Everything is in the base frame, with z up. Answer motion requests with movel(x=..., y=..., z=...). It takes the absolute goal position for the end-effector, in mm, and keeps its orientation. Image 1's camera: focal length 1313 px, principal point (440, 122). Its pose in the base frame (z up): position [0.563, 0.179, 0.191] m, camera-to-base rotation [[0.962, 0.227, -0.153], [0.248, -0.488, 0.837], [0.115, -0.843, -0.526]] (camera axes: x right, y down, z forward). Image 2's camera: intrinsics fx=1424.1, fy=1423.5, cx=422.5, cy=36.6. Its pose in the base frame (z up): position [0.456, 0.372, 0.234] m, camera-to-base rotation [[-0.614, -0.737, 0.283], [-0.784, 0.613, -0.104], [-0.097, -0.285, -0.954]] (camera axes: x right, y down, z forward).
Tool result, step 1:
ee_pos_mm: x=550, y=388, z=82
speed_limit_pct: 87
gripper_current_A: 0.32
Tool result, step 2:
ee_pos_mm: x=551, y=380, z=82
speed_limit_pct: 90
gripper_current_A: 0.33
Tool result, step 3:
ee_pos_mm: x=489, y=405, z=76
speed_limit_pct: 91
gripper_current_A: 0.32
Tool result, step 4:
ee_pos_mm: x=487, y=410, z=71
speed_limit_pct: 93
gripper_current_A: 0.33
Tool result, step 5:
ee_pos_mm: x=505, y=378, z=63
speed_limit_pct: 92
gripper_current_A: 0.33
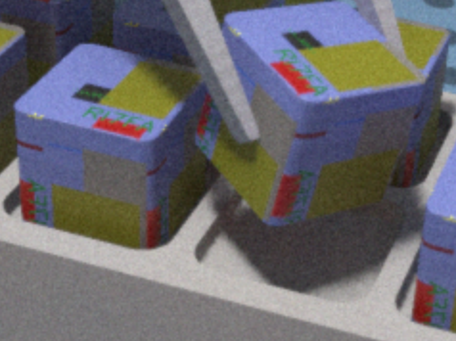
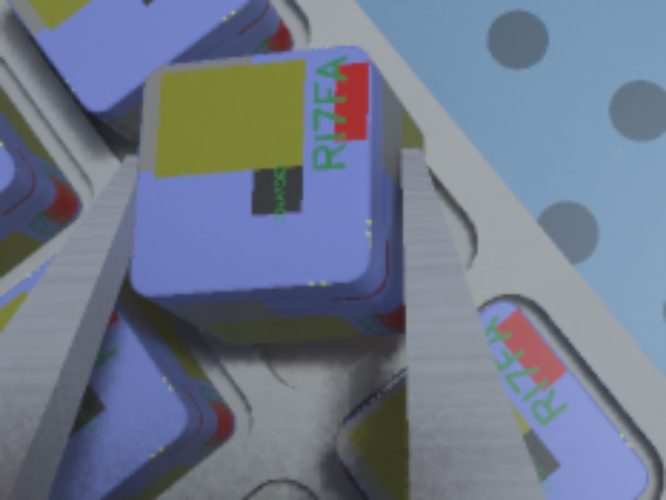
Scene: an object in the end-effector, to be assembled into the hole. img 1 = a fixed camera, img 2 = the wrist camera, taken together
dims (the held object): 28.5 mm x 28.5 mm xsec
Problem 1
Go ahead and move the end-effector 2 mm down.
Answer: movel(x=505, y=378, z=61)
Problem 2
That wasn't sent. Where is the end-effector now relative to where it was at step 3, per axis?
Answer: x=16, y=-27, z=-13
